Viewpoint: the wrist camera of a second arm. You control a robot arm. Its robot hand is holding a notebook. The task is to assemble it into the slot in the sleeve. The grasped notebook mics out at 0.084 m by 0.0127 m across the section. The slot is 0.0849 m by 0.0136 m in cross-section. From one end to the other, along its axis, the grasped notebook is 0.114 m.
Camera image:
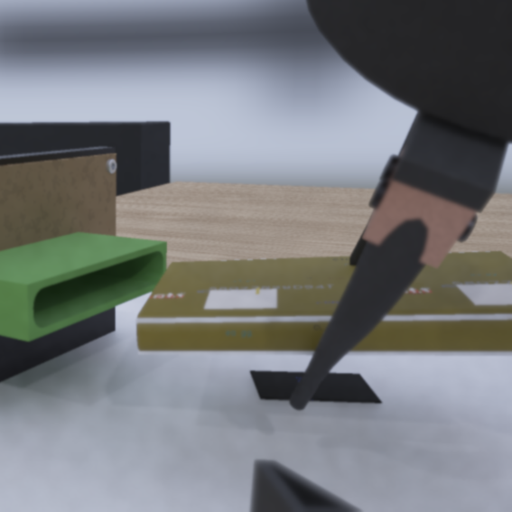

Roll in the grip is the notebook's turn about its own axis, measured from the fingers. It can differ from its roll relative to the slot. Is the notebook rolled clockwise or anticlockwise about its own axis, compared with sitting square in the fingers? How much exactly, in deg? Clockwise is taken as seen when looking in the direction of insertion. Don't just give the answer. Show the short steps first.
Across its leading end, its midline runs from (156, 283) to (159, 319)
Square in the fingers, that would run from (155, 289) to (160, 314)
So it's rolled about 33° clockwise
Final answer: Clockwise, 33 degrees
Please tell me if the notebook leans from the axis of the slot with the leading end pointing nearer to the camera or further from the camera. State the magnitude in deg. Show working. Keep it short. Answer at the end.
If it were straight, the notebook would be seen about 62° from end-on
It's seen about 81° from end-on
Its tail end leans 81 - 62 = 19° further from the camera, so its leading end points nearer to the camera
Final answer: Nearer, 19 degrees
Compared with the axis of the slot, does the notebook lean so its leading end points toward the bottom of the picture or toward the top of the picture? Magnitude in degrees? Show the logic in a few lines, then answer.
Leading end at (157, 301)
50 mm back along its center line: (310, 299)
If it were straight, that would be at (301, 325)
The difference has a component of 27.9 px toward the top of the picture
At about 3.17 px/mm, that's 27.9 / 3.17 = 8.8 mm
Its tail end leans asin(8.8 / 50) = 10° that way, so its leading end points toward the bottom of the picture
Final answer: Down, 10 degrees
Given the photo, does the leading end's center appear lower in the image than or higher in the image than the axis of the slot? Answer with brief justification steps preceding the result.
Leading end at (157, 301), slot at (106, 285)
Gap along the axis ≈ 22.1 mm
Pushed straight in, it lands at (104, 293)
Its miss has a component of 7.9 px toward the bottom of the picture
Scale that way ≈ 2.74 px/mm
Offset = 7.9 / 2.74 = 2.9 mm
Final answer: Lower
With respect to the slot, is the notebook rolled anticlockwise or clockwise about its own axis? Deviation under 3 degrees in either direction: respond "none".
none
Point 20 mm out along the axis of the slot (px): (154, 292)
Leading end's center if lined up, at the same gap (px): (159, 293)
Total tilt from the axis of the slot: 22 degrees
